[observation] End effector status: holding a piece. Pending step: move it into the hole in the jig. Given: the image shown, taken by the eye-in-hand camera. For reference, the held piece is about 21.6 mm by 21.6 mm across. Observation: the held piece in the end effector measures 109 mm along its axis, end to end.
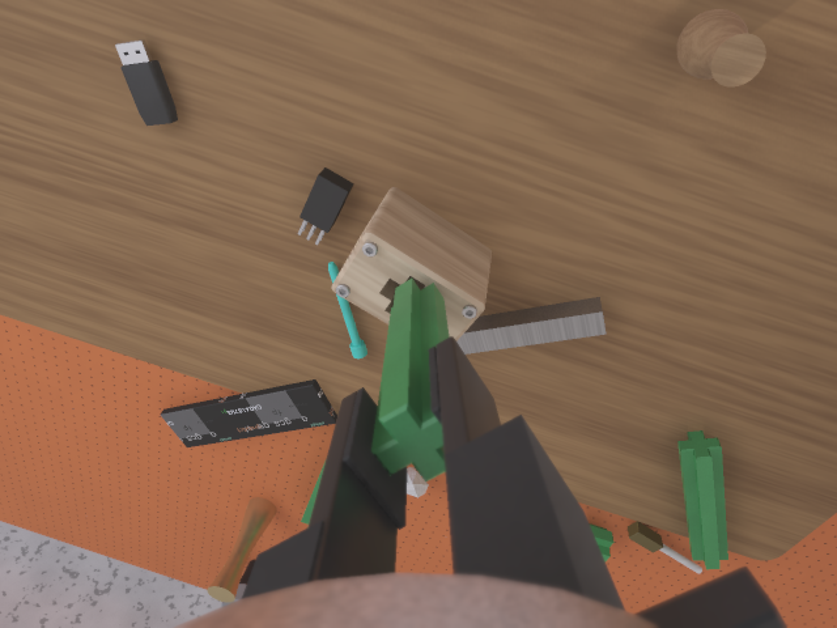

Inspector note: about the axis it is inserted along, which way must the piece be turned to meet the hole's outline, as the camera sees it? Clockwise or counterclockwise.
counterclockwise
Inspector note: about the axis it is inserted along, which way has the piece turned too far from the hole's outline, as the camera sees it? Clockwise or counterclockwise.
clockwise
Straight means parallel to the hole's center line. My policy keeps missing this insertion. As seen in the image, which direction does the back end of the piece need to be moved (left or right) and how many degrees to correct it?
Left, 5 degrees
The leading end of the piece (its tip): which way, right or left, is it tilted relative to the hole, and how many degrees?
Left, 5°
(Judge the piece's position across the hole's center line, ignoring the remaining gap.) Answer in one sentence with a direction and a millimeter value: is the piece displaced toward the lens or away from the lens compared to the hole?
It is displaced 4 mm toward the lens.
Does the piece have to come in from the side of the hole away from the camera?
No
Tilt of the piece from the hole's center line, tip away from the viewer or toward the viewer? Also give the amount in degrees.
17° away
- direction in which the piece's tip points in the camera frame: [0.00, -0.35, 0.94]
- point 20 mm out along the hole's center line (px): [397, 325]
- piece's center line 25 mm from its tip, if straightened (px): [406, 336]
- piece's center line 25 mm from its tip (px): [417, 323]
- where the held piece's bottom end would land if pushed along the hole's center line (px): [419, 295]
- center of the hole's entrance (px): [406, 299]
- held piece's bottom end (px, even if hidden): [417, 302]
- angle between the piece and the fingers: 0°
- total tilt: 17°
